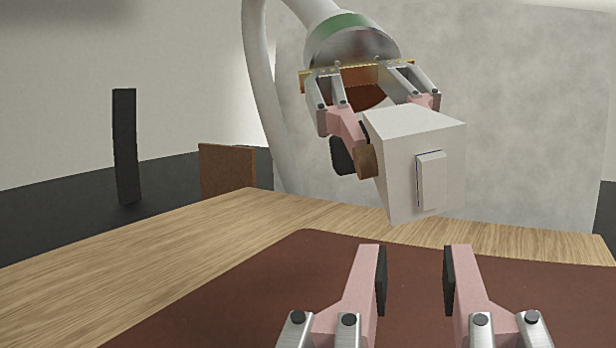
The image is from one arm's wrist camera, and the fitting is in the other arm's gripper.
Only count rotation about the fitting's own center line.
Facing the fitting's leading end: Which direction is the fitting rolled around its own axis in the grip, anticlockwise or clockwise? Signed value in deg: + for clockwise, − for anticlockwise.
-2

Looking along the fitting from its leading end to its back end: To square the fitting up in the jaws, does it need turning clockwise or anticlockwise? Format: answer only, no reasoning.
clockwise
